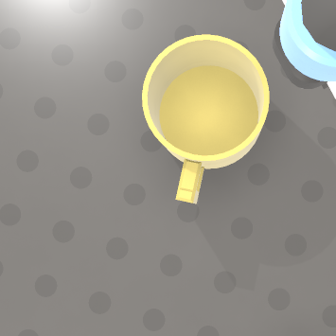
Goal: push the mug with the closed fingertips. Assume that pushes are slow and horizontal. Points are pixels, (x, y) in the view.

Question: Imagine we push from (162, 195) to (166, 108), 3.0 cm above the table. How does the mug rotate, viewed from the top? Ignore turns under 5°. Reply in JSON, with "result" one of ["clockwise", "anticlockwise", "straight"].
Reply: {"result": "clockwise"}
